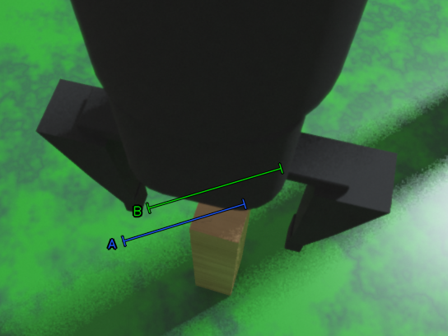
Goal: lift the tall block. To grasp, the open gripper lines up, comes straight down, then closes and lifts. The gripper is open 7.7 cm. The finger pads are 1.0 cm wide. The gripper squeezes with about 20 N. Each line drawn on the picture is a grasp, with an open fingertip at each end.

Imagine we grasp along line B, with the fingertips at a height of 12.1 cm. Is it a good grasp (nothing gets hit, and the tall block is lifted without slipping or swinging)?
No
